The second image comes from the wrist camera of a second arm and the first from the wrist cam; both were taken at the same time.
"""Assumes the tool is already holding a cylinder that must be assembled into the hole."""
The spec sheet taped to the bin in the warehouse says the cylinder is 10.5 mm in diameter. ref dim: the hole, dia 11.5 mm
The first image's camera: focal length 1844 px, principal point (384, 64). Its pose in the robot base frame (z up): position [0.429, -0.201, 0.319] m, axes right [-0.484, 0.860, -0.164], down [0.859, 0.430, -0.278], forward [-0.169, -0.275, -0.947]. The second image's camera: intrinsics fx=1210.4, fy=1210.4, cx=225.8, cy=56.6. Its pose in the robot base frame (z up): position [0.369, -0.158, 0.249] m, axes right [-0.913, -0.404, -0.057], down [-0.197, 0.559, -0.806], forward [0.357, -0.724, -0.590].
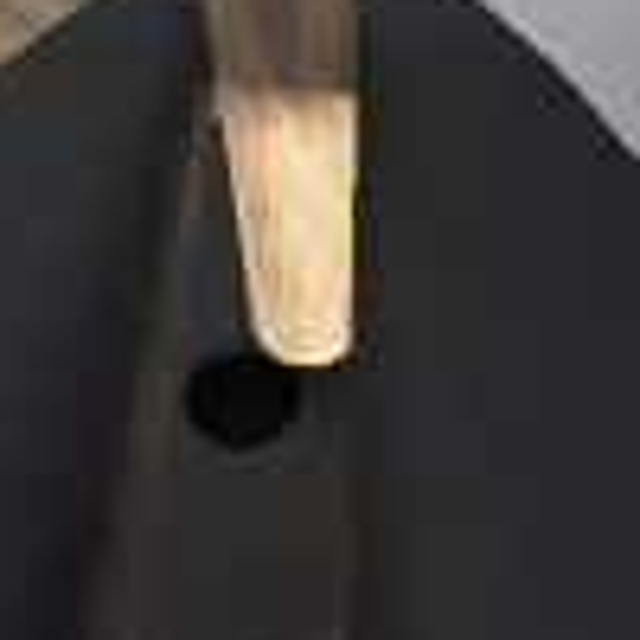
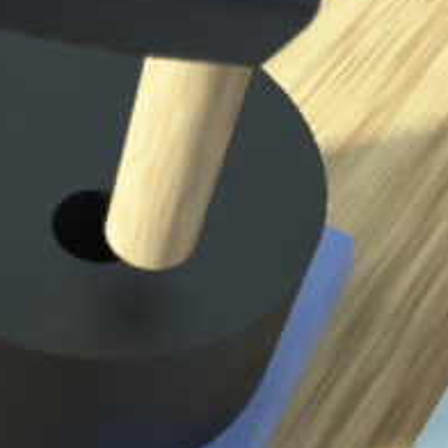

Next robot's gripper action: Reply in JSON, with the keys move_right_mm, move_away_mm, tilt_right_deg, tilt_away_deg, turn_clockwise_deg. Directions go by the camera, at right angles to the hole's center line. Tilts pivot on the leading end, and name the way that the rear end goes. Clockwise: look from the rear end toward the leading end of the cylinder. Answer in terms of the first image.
{"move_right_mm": -7.5, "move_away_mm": -3.4, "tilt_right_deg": -1, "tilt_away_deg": 0, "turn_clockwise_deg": 0}
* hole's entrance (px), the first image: (242, 392)
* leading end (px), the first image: (308, 313)
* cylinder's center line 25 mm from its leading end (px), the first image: (297, 190)
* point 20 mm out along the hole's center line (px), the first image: (222, 309)
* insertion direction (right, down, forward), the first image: [0.02, 0.51, 0.86]
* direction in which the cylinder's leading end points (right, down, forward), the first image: [0.00, 0.52, 0.86]
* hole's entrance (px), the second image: (98, 225)
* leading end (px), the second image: (151, 231)
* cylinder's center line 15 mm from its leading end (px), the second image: (175, 146)
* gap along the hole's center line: 7.6 mm
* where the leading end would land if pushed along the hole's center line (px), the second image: (140, 271)
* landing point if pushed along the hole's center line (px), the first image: (312, 344)
